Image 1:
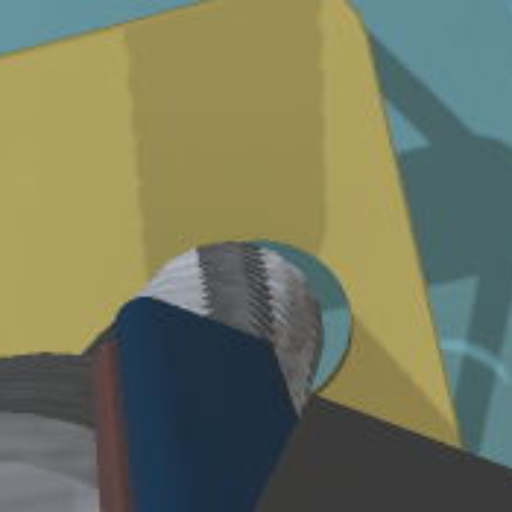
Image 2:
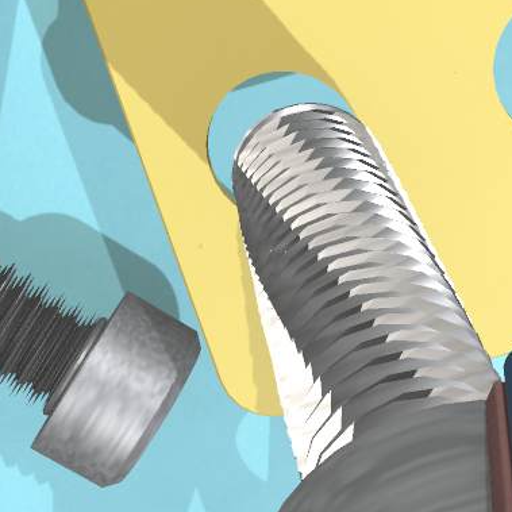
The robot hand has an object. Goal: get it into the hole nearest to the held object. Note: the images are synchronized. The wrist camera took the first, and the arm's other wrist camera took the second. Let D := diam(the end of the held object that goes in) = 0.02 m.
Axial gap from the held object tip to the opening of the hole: 5.4 mm
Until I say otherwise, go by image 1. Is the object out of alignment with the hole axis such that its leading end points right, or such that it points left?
Right
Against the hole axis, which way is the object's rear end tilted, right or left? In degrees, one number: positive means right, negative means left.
-9
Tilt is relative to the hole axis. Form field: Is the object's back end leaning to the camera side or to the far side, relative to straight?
The back end leans 10° to the camera side.
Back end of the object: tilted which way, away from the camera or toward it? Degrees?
Toward the camera, 10°
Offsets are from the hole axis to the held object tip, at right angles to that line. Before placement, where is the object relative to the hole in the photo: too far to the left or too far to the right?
It's too far to the left.
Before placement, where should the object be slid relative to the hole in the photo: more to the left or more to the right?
It should be slid more to the right.
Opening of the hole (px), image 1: (258, 329)
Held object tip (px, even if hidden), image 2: (307, 172)
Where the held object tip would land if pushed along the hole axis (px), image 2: (309, 162)
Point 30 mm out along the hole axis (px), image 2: (265, 209)
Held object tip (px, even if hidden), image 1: (232, 329)
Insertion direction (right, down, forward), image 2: [-0.04, -0.30, 0.95]
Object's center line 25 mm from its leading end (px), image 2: (338, 254)
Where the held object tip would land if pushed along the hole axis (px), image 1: (229, 312)
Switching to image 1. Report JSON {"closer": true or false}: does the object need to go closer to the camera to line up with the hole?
{"closer": false}
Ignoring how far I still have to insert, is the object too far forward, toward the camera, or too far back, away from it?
It's too far forward.
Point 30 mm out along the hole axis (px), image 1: (282, 440)
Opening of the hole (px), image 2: (284, 148)
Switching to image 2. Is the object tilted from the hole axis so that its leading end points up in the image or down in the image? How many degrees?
8° up
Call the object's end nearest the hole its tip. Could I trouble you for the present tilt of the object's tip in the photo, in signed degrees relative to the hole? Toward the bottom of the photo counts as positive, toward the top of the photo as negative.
-8°
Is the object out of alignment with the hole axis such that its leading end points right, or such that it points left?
Left
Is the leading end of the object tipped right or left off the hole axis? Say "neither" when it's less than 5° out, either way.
Left
